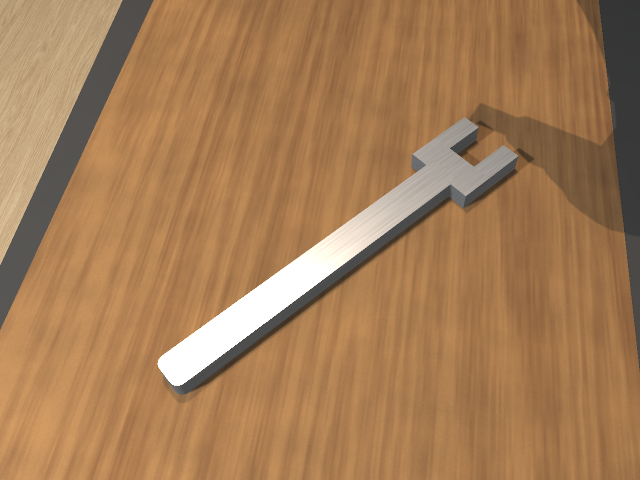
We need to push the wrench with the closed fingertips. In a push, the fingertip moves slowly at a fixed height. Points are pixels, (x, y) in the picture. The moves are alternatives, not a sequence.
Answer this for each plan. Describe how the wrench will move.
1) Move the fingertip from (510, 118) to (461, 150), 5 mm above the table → It slides along with almost no turn.
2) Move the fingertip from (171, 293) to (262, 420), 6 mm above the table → It slides, and turns counterclockwise by about 25° (seen from above).
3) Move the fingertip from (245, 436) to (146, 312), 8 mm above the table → It slides, and turns clockwise by about 20° (seen from above).
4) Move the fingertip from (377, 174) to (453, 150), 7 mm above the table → It slides, and turns clockwise by about 5° (seen from above).
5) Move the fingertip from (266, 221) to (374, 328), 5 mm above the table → It slides, and turns counterclockwise by about 30° (seen from above).
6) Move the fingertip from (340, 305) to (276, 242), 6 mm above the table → It slides, and turns clockwise by about 25° (seen from above).
